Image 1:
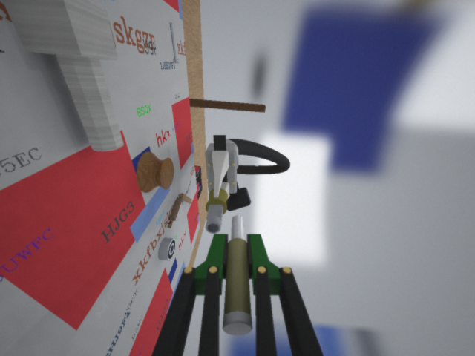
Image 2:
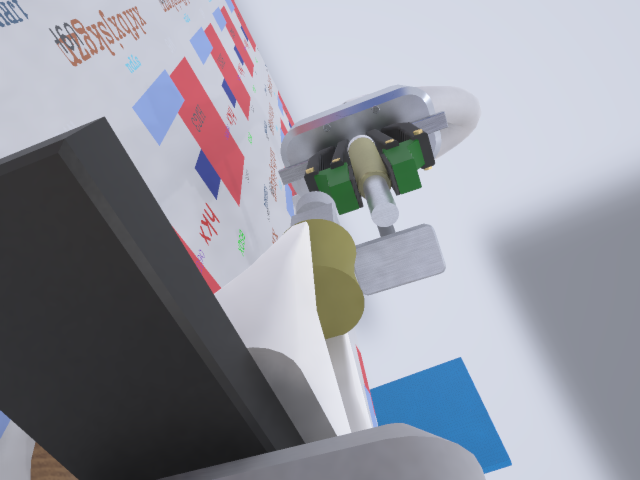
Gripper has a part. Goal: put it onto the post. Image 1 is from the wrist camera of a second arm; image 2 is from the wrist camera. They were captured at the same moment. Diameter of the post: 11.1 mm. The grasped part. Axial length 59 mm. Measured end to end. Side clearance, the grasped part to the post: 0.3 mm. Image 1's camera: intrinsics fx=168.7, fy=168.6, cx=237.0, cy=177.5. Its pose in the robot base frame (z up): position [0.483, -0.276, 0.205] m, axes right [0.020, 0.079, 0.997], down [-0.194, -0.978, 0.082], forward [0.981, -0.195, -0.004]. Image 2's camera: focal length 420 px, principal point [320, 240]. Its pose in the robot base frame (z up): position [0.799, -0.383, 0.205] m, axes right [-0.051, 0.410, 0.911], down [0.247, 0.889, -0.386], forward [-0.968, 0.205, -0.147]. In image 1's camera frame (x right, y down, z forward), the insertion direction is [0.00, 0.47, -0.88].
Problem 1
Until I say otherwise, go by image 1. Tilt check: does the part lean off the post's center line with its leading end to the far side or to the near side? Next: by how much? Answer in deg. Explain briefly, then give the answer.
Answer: Leading end at [213, 228]
50 mm back along its center line: [217, 199]
If it were straight, that would be at [218, 199]
The difference has a component of 0.5 px to the far side
At about 0.65 px/mm, that's 0.5 / 0.65 = 0.8 mm
Its tail end leans asin(0.8 / 50) = 1° that way, so its leading end points to the near side
So: Near side, 1°
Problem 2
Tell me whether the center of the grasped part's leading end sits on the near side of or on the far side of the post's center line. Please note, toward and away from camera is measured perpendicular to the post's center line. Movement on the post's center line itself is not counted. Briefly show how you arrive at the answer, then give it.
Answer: Leading end at [213, 228], post at [237, 219]
Gap along the axis ≈ 2.3 mm
Pushed straight on, it lands at [212, 229]
Its miss has a component of 12.0 px to the far side
Scale that way ≈ 0.77 px/mm
Offset = 12.0 / 0.77 = 15.6 mm
So: Far side
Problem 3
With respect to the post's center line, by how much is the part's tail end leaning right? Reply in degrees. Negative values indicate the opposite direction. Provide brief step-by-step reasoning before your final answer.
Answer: Leading end at [213, 228]
50 mm back along its center line: [217, 199]
If it were straight, that would be at [218, 199]
The difference has a component of 0.5 px left
At about 0.79 px/mm, that's 0.5 / 0.79 = 0.6 mm
Its tail end leans asin(0.6 / 50) = 1° that way, so its leading end points right
So: -1
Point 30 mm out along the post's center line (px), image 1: [237, 201]
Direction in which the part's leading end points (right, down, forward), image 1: [0.01, 0.45, -0.89]
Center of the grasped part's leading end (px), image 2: [316, 209]
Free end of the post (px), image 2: [385, 214]
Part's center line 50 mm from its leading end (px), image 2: [316, 286]
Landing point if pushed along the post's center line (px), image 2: [315, 207]
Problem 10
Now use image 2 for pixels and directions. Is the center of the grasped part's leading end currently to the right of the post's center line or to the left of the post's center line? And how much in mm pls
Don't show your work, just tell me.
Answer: Left, 26.1 mm
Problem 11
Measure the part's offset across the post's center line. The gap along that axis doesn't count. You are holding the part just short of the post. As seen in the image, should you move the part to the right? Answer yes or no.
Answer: Yes
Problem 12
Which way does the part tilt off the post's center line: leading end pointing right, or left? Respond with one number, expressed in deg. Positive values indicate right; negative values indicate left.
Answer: 1
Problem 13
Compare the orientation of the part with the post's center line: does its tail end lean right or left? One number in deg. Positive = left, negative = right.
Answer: 1
